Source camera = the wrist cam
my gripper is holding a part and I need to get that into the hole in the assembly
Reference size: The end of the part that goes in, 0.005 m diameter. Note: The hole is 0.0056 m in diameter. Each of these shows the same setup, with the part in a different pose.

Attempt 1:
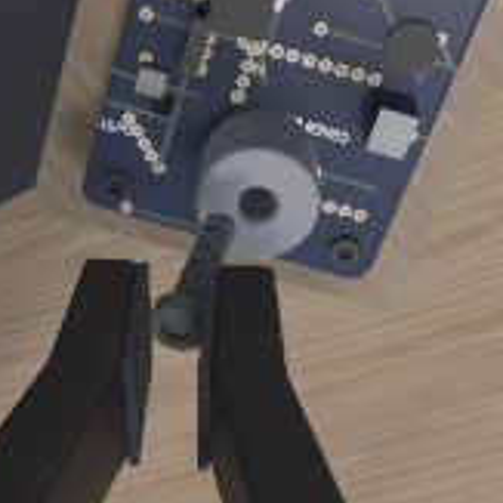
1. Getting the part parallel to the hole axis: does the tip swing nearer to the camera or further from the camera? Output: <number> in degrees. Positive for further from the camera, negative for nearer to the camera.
11
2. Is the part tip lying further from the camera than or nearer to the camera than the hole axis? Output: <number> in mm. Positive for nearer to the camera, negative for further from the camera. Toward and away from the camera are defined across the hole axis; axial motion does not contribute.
-1.9
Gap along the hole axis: 3.5 mm

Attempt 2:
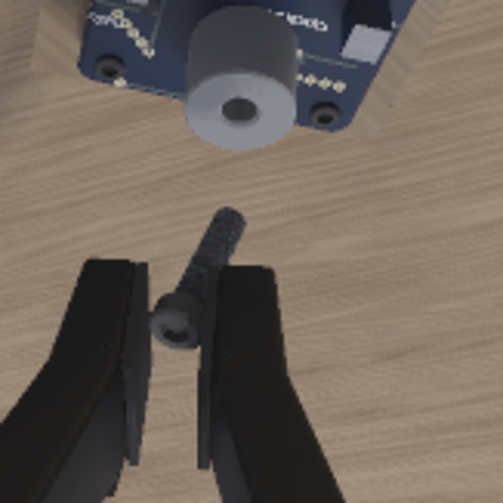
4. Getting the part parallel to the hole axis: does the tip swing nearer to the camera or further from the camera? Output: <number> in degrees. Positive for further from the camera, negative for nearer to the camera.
-9
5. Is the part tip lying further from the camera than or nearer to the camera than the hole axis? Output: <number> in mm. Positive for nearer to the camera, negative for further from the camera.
3.9
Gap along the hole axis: 24.8 mm

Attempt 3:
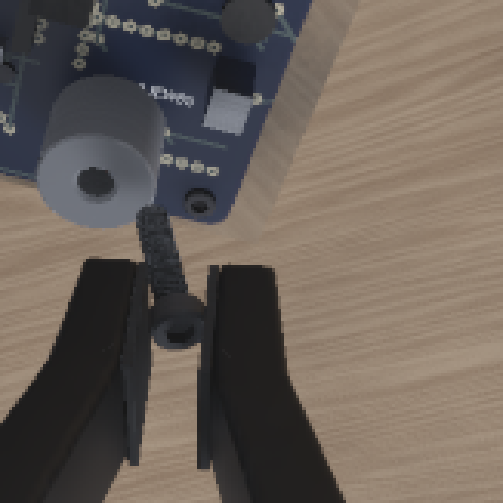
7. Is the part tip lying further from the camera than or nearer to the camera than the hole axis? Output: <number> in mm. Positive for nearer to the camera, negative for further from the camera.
-0.9
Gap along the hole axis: 3.6 mm

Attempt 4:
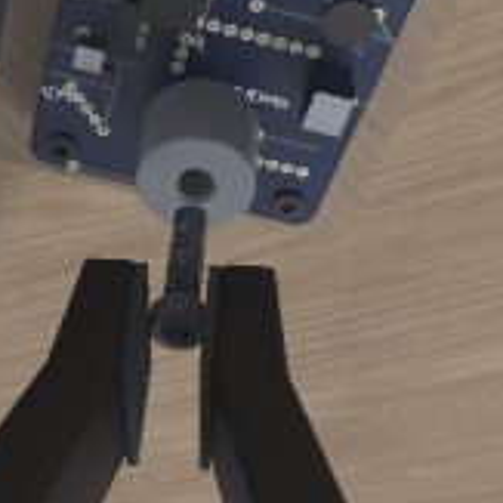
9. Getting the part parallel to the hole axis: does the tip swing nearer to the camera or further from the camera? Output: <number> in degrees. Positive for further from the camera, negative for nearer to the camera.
0
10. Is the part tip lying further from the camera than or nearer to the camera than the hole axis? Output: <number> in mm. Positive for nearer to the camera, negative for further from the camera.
0.0
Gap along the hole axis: 6.9 mm

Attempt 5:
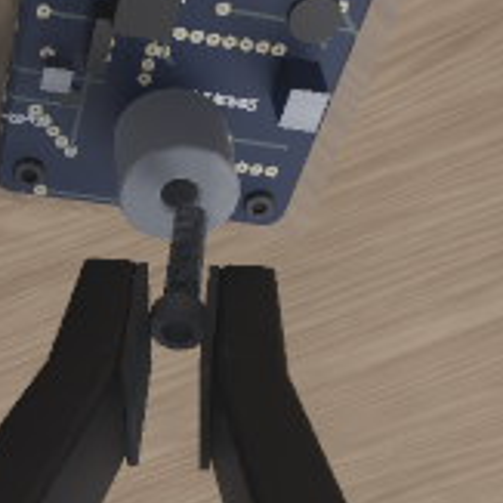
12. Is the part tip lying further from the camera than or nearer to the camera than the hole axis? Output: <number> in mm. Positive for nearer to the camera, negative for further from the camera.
-0.5
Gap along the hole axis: 4.3 mm

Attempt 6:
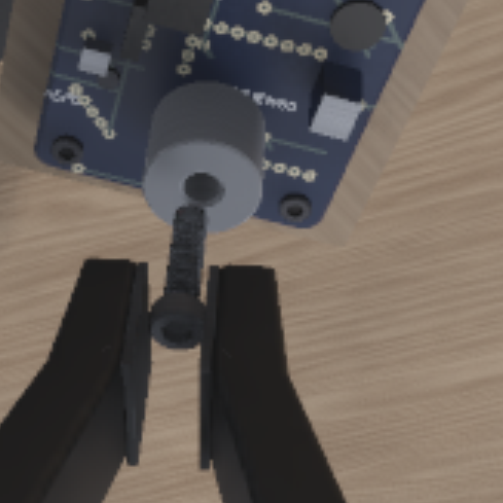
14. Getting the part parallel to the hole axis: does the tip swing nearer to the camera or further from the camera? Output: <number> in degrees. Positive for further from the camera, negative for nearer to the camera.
0
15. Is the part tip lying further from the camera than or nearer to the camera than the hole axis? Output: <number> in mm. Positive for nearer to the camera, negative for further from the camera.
-0.6
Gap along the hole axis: 5.5 mm

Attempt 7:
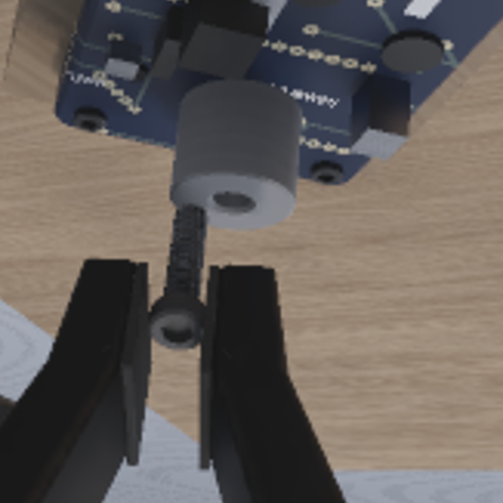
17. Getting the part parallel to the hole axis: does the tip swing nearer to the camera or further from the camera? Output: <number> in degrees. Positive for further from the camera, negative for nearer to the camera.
-23
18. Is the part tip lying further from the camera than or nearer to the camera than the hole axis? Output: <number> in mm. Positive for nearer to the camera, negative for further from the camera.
-3.4
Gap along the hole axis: 1.0 mm

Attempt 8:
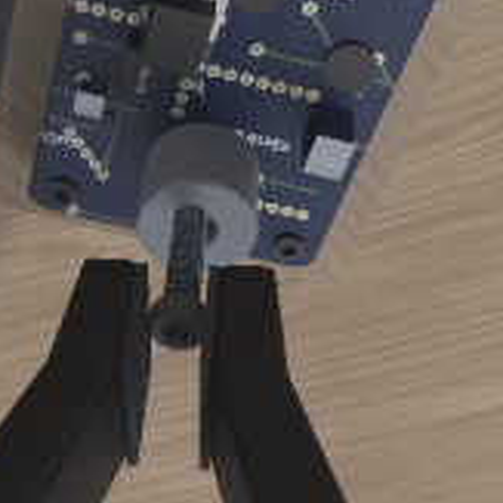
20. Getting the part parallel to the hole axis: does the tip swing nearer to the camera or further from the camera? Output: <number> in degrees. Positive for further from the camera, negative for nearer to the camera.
2
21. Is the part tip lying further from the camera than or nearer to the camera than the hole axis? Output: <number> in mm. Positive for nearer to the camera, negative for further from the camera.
4.3
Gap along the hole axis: 2.1 mm
